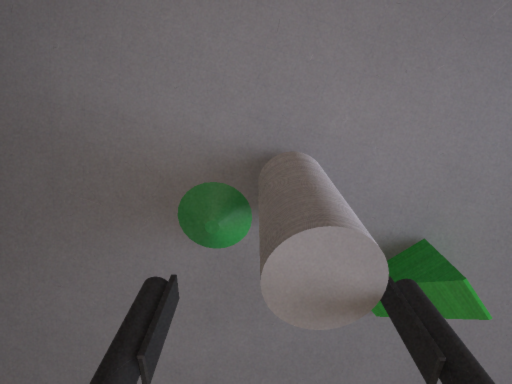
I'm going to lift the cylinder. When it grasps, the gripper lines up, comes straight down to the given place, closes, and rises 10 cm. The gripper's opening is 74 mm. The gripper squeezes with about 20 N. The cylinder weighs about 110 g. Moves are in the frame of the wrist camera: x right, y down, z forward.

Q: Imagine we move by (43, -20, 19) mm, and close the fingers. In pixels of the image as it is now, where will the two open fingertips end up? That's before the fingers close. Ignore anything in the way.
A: (290, 224) and (461, 226)

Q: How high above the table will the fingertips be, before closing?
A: 58 mm

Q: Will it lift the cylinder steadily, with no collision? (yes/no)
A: no
